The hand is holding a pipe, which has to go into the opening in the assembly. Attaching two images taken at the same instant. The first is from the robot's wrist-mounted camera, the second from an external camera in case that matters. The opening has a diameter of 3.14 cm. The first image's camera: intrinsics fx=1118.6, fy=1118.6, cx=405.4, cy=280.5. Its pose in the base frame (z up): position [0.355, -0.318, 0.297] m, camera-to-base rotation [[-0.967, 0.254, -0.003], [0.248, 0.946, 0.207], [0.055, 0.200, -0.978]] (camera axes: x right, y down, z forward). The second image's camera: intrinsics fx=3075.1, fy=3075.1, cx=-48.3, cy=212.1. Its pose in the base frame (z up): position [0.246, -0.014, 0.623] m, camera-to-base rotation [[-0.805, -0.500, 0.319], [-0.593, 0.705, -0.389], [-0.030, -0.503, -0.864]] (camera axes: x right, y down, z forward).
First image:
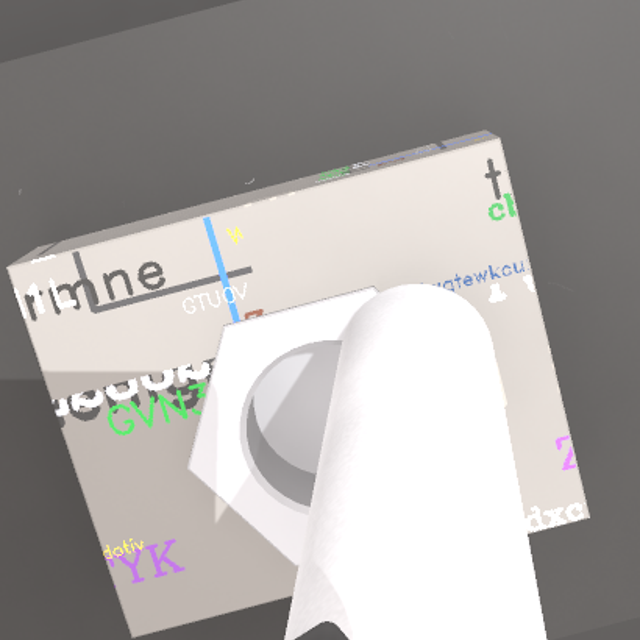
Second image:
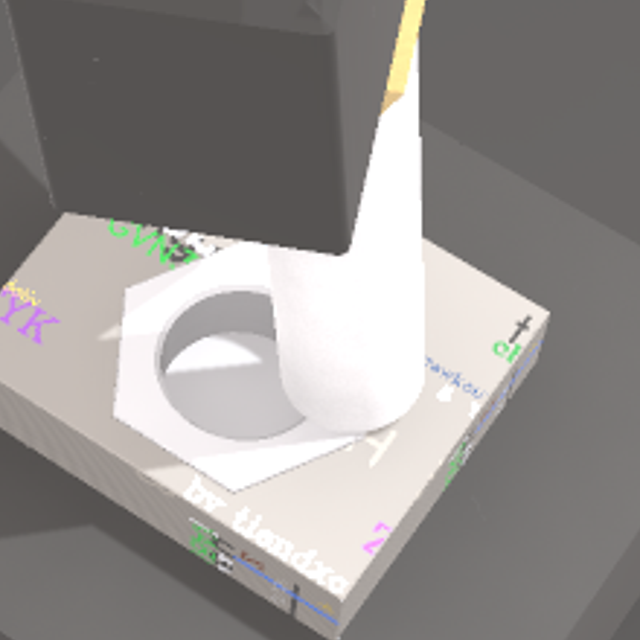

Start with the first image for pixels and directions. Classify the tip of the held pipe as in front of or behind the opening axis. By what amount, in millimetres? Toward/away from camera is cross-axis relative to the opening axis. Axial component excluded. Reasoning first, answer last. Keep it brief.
The first image: tip at (417,356), opening at (333,430)
The second image: tip at (352,367), opening at (243,360)
Let g be the gap along the axis, d the offset away from the first image's camera, and s the offset to the right in the first image
s ≈ 16.0 mm
In the first image it looks -13.2 mm out along the axis: 0.33 g + 0.94 d - 0.11 s = -13.2
In the second image it looks 1.0 mm out along the axis: 0.46 g - 0.7 d - 0.54 s = 1.0
Solving: g = 1.6 mm, d = -12.7 mm
Answer: 12.7 mm in front
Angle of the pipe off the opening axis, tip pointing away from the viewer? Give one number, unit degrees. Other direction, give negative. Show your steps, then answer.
If it were straight, the pipe would be seen about 16° from end-on
It's seen about 21° from end-on
Its rear end leans 21 - 16 = 5° away from the viewer, so its tip points toward the viewer
Answer: -5
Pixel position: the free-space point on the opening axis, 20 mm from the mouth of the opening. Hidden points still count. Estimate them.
(332,471)
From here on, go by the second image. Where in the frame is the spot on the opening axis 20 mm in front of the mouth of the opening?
(249,310)
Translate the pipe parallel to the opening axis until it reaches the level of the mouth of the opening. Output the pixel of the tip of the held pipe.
(351,372)
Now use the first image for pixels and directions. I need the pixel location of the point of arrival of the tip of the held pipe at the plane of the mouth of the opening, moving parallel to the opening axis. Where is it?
(416,354)
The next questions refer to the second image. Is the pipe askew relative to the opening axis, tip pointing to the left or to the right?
Right
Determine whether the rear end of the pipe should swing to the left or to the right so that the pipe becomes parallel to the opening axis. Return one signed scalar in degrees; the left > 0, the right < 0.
-6
